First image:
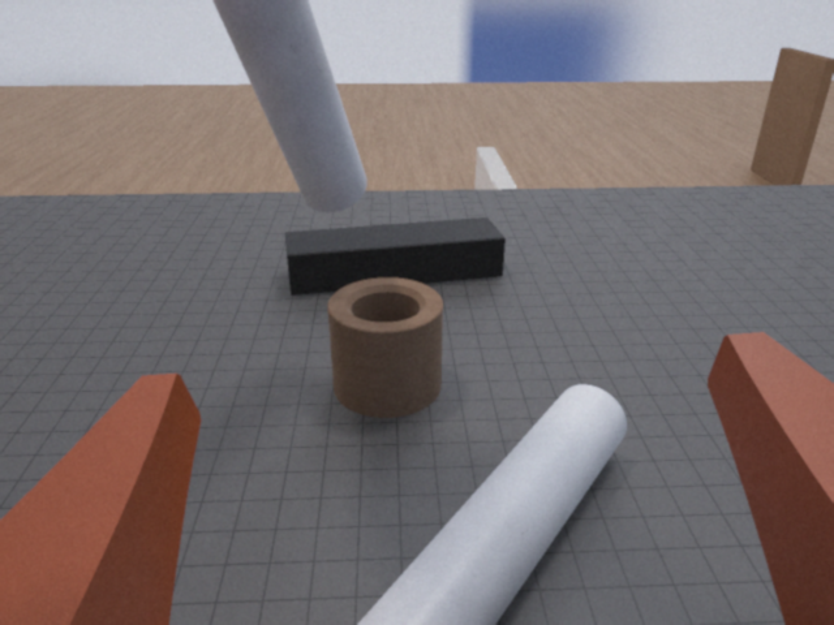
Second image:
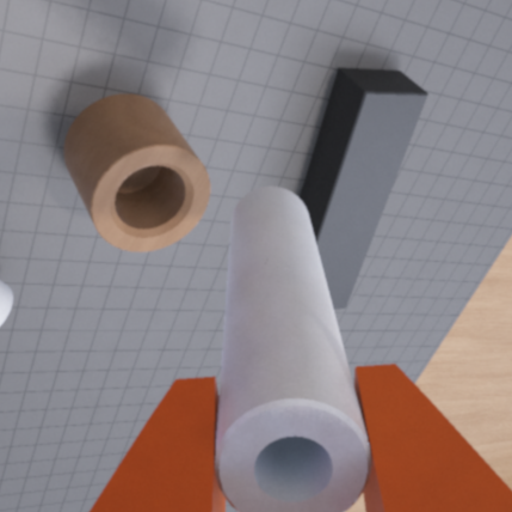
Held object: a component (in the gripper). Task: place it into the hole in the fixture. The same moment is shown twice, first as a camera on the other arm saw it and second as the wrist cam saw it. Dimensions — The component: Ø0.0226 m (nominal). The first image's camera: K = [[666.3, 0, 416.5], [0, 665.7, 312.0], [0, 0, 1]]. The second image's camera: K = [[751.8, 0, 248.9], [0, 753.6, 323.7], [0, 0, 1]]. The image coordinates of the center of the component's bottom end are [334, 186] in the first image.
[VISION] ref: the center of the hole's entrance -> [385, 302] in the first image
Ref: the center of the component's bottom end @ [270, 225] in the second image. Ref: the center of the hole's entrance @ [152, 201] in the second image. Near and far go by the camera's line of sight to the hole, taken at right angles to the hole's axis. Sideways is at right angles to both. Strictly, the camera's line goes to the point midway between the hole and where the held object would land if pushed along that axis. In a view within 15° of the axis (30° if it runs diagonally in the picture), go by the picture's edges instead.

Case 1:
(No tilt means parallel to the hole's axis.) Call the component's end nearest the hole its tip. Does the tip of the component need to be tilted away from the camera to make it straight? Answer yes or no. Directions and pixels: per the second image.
no

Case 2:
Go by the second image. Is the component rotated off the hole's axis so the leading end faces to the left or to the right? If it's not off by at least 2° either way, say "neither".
Right

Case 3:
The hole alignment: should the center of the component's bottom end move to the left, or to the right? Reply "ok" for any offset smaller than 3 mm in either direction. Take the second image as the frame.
Left
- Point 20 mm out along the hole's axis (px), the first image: [384, 248]
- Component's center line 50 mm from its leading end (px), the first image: [287, 66]
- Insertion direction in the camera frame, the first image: [0.00, 0.88, 0.48]
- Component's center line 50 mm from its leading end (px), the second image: [276, 289]
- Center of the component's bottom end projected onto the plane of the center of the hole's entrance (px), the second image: [223, 163]
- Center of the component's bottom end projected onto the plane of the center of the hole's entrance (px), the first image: [340, 278]

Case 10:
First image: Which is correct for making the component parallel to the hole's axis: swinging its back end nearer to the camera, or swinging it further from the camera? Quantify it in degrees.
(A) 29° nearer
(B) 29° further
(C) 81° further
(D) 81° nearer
B

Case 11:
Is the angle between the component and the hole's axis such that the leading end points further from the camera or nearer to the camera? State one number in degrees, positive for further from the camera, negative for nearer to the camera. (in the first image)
+29

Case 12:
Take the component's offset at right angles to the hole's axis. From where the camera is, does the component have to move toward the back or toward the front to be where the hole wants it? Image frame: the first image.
front

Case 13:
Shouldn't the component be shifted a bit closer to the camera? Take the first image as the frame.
Yes
